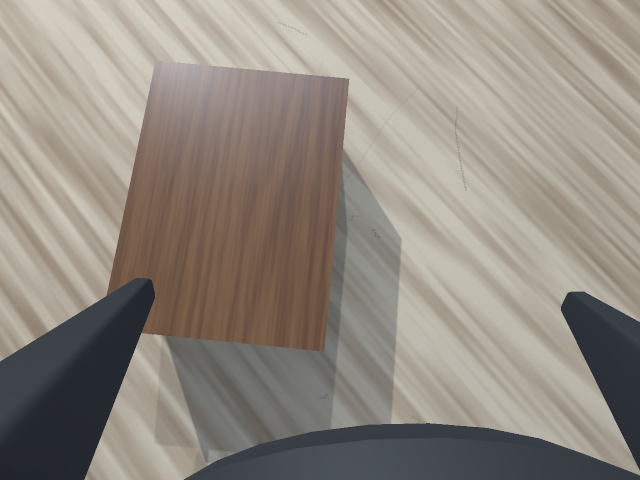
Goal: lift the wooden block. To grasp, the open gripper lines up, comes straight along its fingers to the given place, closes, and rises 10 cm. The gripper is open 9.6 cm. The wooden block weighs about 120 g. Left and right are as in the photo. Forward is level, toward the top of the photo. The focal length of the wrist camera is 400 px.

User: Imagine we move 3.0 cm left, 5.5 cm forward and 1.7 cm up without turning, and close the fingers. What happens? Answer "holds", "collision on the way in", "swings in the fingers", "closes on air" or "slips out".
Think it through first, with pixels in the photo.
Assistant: Open fingertips: (6, 29) and (442, 44)
Their height above the table: 7.3 cm
Way in: clear.
Between the pads: nothing. They close 3.8 cm to the side of it.
Answer: closes on air

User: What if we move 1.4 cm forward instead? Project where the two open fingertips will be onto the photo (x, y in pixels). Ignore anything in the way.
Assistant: (158, 228) and (556, 240)

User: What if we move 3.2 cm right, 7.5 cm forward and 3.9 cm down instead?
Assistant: (300, 93) and (559, 101)

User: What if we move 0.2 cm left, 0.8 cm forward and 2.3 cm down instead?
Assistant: (179, 267) and (507, 277)

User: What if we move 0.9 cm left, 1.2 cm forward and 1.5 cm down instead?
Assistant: (145, 248) and (492, 259)

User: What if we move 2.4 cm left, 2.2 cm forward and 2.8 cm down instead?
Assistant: (117, 226) and (424, 235)
